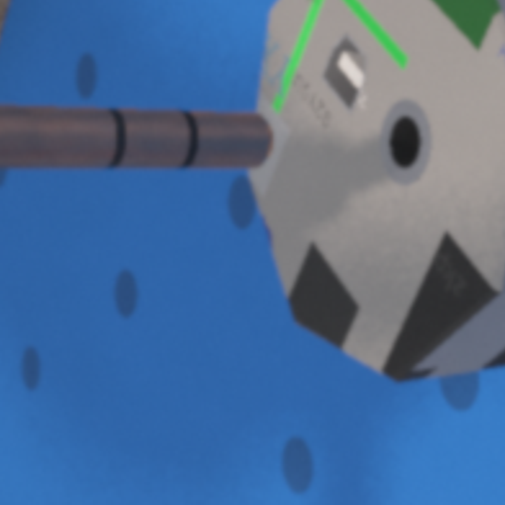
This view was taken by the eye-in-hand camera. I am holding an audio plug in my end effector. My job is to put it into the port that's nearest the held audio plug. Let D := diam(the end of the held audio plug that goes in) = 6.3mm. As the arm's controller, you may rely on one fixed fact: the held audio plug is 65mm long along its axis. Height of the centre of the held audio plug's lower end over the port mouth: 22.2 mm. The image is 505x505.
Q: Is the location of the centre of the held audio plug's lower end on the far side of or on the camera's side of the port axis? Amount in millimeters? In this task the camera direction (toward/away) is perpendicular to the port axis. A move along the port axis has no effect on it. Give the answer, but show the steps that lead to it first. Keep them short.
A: Tip at (263, 140), port at (405, 142)
Gap along the axis ≈ 22.2 mm
Pushed straight in, it lands at (428, 142)
Its miss has a component of 23.6 px towards the camera
Scale that way ≈ 4.63 px/mm
Offset = 23.6 / 4.63 = 5.1 mm
So: 5.1 mm to the camera's side
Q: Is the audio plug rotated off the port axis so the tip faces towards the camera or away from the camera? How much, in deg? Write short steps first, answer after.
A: If it were straight, the audio plug would be seen about 61° from end-on
It's seen about 62° from end-on
Its back end leans 62 - 61 = 1° away from the camera, so its tip points towards the camera
So: 1° towards
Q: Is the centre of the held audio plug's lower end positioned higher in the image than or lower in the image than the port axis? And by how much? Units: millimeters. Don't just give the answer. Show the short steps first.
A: Tip at (263, 140), port at (405, 142)
Gap along the axis ≈ 22.2 mm
Pushed straight in, it lands at (428, 142)
Its miss has a component of 0.1 px down in the image
Scale that way ≈ 7.72 px/mm
Offset = 0.1 / 7.72 = 0.0 mm
So: 0.0 mm
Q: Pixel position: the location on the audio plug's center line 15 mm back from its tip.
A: (127, 138)
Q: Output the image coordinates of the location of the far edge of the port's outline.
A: (389, 142)
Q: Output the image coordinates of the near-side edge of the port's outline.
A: (421, 142)
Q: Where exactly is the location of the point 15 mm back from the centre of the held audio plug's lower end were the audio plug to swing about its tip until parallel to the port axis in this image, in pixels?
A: (128, 138)
